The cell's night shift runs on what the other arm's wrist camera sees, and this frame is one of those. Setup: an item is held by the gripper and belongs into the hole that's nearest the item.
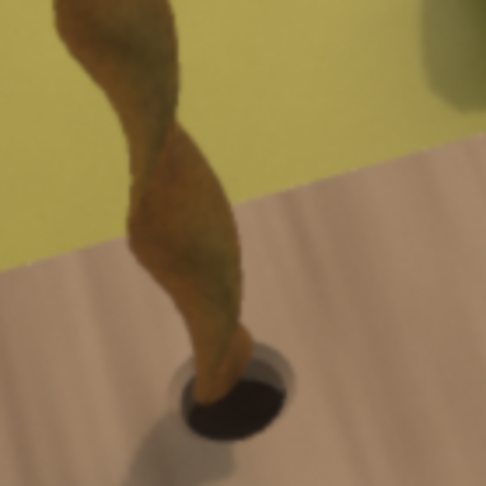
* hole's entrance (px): [231, 391]
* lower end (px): [223, 366]
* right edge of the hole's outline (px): [283, 377]
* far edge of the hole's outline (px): [220, 351]
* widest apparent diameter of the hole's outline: 108 px
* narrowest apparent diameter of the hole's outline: 84 px
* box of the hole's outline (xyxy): [177, 348, 284, 435]
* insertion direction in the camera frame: [0.07, 0.68, 0.73]
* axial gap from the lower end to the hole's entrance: 2 mm
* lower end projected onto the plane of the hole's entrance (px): [230, 391]
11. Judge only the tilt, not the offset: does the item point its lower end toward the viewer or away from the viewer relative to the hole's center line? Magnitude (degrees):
toward, 8 degrees
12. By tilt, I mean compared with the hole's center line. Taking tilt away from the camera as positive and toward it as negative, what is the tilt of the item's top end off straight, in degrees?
+8°
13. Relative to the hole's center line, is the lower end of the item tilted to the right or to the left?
right
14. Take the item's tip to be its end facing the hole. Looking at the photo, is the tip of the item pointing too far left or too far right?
It's pointing too far right.
